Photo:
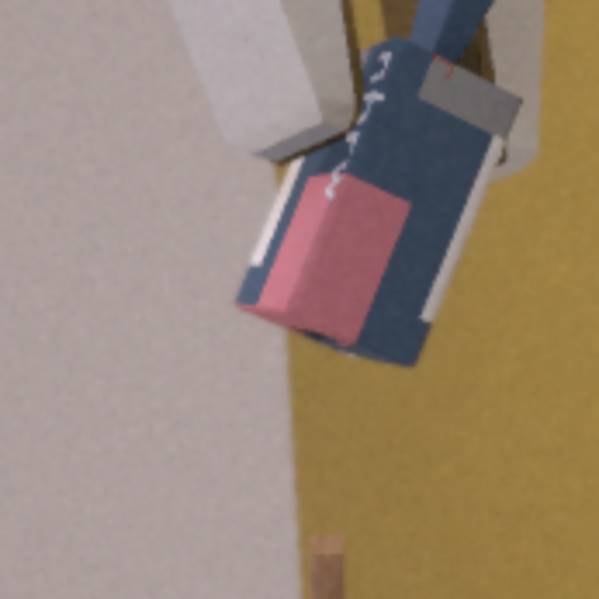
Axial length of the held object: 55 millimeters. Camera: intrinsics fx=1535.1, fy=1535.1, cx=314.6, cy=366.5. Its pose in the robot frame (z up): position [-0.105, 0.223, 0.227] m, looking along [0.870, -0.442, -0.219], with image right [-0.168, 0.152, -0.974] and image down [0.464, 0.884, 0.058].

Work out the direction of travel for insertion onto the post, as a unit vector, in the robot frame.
[0.53, 0.85, 0.04]
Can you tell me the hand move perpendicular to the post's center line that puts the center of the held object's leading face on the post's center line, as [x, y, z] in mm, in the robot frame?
[-2.1, 1.3, 0.0]
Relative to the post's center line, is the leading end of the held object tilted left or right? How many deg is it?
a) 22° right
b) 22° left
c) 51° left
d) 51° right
b
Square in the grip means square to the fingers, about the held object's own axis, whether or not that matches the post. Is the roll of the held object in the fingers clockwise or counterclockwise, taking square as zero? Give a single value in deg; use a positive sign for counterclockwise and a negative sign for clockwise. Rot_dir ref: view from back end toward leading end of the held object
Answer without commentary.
-32
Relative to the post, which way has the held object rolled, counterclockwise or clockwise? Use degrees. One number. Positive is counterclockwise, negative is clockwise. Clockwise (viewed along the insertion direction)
17
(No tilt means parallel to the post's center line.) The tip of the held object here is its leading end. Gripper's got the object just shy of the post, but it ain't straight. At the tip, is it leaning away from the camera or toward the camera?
Toward
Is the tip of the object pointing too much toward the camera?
Yes
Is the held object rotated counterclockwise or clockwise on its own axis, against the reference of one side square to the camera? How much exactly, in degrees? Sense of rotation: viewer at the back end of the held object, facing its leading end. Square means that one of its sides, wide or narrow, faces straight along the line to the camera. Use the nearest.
17° counterclockwise
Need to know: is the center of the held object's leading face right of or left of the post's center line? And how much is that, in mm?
0.6 mm left
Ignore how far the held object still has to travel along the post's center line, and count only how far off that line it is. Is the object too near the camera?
No
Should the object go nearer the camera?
Yes
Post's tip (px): (327, 544)
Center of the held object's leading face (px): (319, 336)
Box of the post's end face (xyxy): [309, 534, 344, 554]
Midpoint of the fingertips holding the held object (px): (392, 163)
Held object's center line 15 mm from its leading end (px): (388, 166)
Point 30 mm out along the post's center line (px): (325, 167)
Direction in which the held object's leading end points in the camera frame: [-0.38, 0.93, -0.04]
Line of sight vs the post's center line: 79°
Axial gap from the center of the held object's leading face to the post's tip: 16.6 mm
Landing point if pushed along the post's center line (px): (319, 538)
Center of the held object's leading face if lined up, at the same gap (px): (326, 338)
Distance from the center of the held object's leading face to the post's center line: 2.4 mm
